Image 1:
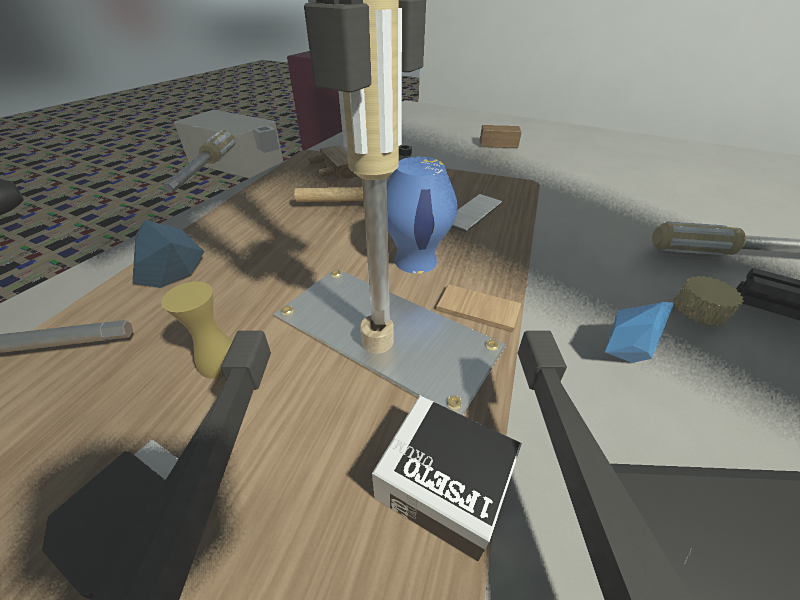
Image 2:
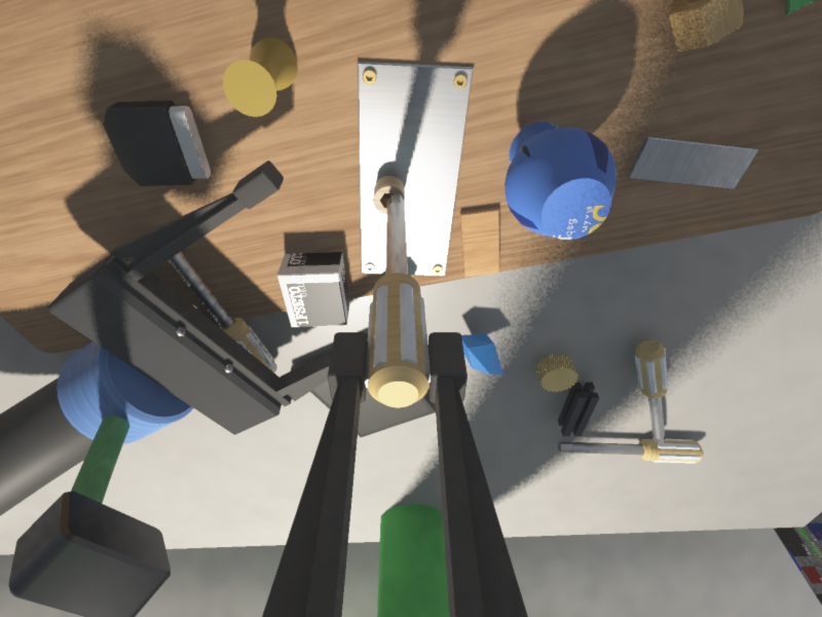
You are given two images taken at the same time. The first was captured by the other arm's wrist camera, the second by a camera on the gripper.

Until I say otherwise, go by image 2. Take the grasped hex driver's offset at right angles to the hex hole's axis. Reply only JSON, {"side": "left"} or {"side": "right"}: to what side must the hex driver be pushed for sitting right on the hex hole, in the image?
{"side": "left"}

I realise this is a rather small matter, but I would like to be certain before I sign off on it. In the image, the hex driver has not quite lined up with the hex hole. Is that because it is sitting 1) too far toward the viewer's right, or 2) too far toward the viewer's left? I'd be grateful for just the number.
1

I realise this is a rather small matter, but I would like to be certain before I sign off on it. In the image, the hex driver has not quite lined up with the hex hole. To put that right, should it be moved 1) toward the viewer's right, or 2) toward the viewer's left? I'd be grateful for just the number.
2
